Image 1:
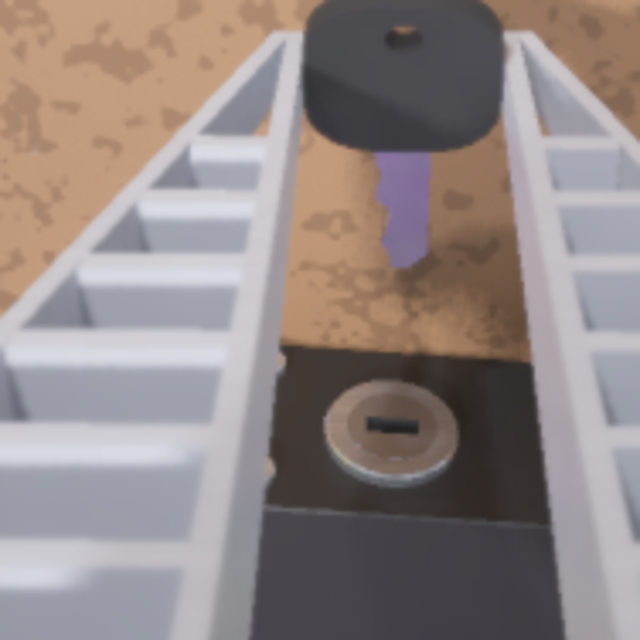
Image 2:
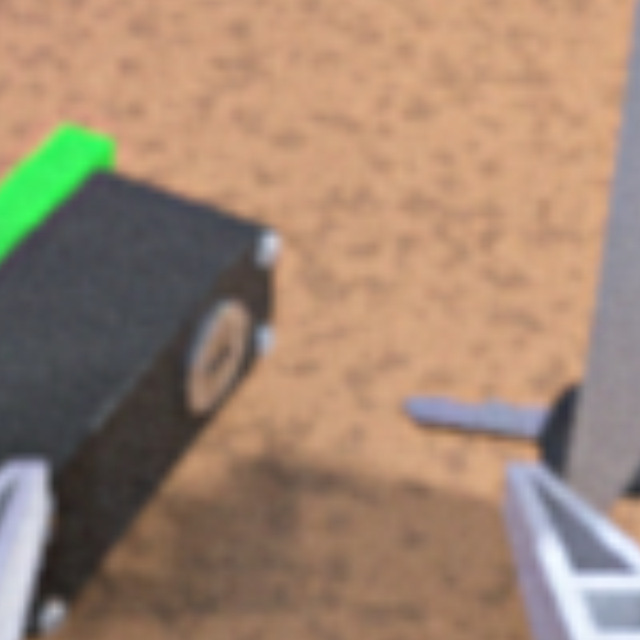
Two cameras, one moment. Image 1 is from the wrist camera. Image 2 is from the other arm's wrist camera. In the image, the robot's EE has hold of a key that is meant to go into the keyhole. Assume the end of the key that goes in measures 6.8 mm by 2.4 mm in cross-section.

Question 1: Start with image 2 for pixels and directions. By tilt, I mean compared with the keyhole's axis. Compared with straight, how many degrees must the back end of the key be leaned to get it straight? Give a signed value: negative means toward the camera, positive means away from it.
+8°
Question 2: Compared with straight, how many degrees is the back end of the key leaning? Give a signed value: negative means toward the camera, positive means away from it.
-8°
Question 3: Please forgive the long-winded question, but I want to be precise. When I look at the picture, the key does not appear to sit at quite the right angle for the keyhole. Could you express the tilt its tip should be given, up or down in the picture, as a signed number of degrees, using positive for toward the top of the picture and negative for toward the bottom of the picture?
+13°
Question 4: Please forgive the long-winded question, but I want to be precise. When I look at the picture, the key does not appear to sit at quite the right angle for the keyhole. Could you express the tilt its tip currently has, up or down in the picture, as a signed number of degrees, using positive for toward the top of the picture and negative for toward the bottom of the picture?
-13°
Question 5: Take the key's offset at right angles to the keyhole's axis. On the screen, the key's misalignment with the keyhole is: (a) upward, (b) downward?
(a) upward
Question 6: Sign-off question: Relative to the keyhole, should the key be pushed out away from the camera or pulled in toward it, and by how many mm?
Out away from the camera, 1 mm
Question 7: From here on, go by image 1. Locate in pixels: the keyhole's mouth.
(392, 425)
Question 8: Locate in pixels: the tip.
(399, 260)
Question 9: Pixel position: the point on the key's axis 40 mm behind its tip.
(403, 31)
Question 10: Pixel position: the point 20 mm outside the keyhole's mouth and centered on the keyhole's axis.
(405, 315)
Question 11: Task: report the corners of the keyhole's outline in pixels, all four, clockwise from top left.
(366, 416), (418, 419), (418, 435), (366, 431)
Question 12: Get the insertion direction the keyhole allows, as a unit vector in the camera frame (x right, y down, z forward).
[-0.08, 0.88, 0.47]
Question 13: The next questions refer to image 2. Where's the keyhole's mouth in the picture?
(219, 358)
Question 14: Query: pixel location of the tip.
(406, 406)
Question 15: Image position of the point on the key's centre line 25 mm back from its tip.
(561, 428)
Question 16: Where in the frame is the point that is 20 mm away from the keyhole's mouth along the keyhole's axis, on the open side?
(330, 402)
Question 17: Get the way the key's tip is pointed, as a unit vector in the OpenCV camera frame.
[-0.90, -0.14, 0.42]
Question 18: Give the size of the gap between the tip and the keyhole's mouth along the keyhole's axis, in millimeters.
32 mm
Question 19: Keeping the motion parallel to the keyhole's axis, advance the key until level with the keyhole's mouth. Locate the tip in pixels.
(225, 335)
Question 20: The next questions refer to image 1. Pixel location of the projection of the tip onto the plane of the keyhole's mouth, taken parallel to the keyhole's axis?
(378, 444)
